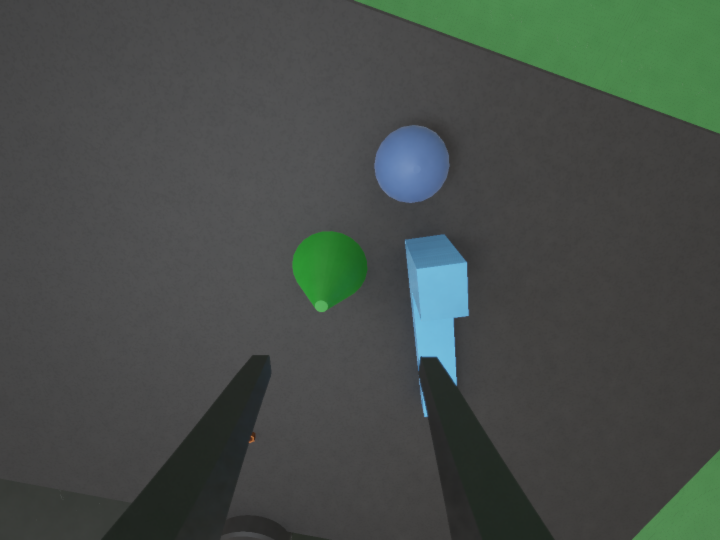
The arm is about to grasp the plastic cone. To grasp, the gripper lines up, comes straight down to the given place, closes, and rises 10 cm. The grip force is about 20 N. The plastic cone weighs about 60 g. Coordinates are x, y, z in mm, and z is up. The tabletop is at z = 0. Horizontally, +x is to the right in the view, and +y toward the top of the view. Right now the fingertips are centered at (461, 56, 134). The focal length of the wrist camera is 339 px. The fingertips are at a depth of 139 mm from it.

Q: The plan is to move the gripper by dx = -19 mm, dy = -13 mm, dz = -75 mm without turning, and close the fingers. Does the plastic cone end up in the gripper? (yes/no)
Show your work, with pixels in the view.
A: Open fingertips: (271, 305) and (368, 305)
Their height above the table: 60 mm
Way in: clear.
The fingers overlap it by 4 mm from their tips.
Width at the pads: 10 mm
Once gripped, the pads press on it about 20° from head-on.
Weight: about 60 g
Center of mass: (327, 276), 1 mm horizontally from the middle of where it's gripped
The pads can hold that.
Answer: yes

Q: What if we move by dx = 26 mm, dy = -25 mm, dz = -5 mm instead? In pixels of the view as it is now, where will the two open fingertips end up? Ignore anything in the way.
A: (336, 401) and (471, 402)

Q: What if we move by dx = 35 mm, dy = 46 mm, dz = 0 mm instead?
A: (355, 257) and (526, 258)

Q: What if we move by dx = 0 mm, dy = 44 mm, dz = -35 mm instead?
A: (279, 235) and (413, 236)

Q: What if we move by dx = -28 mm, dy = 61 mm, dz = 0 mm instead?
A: (169, 218) and (348, 219)

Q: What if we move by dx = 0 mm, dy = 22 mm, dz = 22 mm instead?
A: (247, 349) and (434, 350)

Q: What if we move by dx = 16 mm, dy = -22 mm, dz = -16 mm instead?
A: (316, 379) and (443, 380)

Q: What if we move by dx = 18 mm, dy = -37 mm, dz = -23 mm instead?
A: (323, 393) and (442, 394)

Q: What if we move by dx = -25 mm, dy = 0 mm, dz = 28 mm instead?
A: (175, 416) and (357, 417)
